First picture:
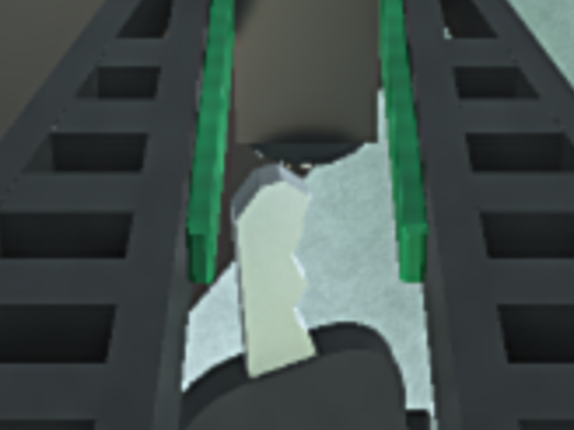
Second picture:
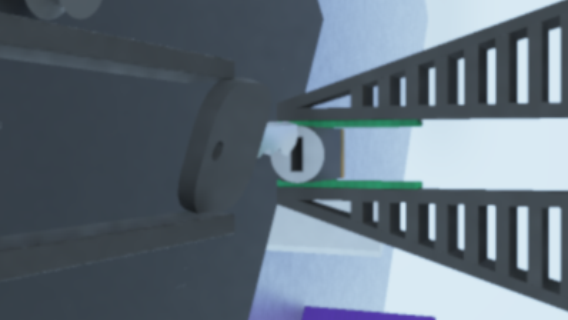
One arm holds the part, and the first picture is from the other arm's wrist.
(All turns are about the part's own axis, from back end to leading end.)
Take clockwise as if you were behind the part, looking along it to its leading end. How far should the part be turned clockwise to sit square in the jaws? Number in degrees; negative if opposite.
-19

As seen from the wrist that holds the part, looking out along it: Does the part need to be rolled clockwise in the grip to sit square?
no

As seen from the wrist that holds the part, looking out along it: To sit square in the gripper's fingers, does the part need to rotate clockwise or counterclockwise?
counterclockwise

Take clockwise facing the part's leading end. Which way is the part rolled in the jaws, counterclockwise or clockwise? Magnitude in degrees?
counterclockwise, 19°
